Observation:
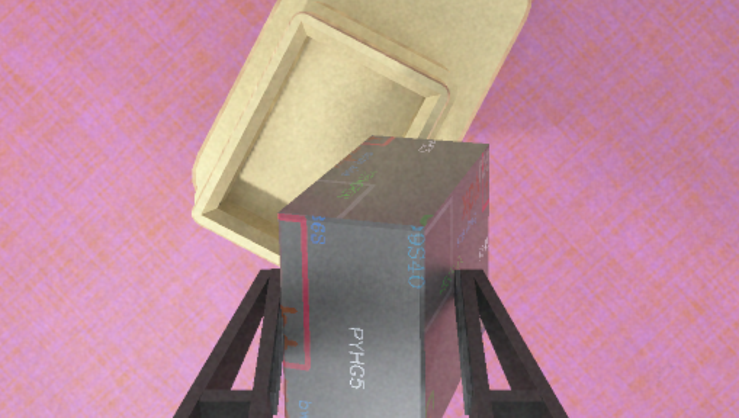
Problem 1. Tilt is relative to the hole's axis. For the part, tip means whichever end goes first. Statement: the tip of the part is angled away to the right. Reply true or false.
true
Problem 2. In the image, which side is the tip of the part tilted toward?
Right
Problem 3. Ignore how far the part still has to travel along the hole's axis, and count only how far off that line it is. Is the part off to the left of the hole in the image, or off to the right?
It's off to the right.
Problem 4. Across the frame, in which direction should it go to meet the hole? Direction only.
left
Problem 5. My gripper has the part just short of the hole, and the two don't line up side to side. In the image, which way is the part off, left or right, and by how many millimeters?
Right, 20.0 mm
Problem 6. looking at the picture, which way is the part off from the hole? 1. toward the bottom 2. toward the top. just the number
1
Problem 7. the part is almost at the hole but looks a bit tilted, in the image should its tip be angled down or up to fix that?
its tip should be angled down.
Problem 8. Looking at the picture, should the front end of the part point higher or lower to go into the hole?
lower
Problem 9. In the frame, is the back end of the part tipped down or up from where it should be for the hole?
down
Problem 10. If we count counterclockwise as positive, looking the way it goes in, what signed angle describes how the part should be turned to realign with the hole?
-27°
